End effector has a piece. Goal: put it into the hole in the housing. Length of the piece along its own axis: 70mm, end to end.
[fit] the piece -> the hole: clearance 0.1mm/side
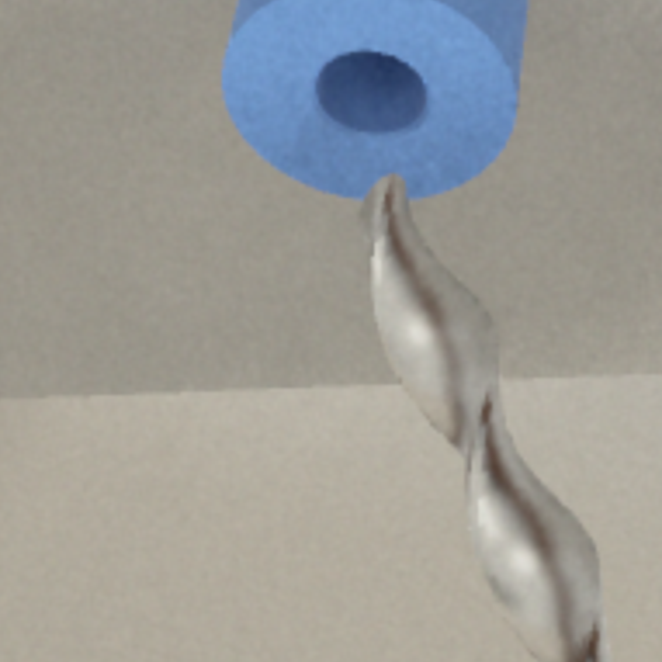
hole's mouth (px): (370, 96)
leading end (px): (382, 207)
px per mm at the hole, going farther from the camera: 15.6
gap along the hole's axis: 6.7 mm
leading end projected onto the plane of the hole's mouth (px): (396, 114)
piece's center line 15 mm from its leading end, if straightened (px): (344, 445)
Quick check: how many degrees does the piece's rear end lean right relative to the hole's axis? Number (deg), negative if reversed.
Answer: 26
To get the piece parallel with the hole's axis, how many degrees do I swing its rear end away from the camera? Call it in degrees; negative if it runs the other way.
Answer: -8
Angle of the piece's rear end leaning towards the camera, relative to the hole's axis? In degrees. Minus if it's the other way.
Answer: -8
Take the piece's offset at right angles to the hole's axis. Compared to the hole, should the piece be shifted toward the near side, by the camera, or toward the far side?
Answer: Toward the near side, 0.9 mm.
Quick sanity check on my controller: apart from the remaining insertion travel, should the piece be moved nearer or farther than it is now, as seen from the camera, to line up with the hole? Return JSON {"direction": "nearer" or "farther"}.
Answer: {"direction": "nearer"}
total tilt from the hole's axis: 27°
